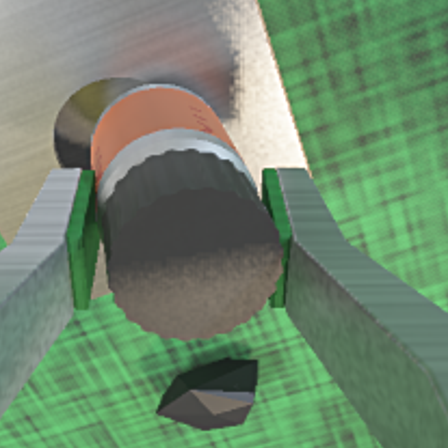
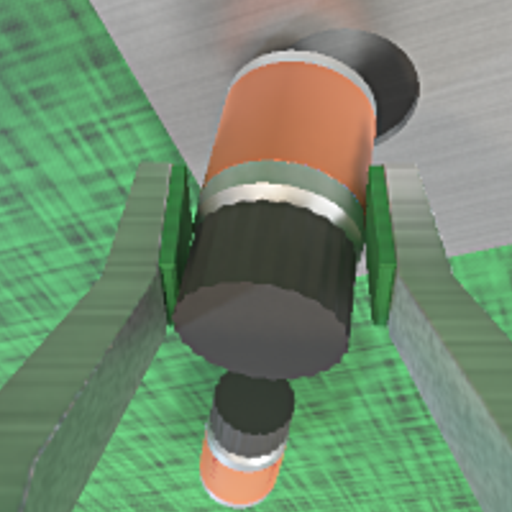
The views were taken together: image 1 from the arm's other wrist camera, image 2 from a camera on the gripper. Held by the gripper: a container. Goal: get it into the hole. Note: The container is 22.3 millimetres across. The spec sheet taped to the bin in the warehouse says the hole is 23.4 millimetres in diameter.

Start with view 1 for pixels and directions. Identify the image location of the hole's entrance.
(122, 143)

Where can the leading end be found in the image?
(156, 145)

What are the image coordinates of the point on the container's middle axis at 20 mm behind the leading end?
(172, 194)

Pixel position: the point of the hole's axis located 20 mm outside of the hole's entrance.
(116, 201)

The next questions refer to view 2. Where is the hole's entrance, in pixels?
(341, 94)

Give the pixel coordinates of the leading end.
(302, 100)

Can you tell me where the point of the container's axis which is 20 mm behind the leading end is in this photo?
(284, 200)

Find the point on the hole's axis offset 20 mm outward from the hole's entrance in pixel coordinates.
(345, 185)

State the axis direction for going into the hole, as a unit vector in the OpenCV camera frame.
[0.03, -0.70, 0.72]

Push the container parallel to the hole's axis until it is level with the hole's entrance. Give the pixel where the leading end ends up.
(302, 95)

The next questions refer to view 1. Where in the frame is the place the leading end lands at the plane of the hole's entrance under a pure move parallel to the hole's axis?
(156, 141)

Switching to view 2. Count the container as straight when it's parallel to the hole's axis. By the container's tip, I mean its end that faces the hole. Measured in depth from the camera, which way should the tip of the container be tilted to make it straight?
Away from the camera

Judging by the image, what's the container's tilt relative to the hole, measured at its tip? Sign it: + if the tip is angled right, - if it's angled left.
6.7°

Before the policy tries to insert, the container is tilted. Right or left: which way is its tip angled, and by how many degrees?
Right, 6.7 degrees
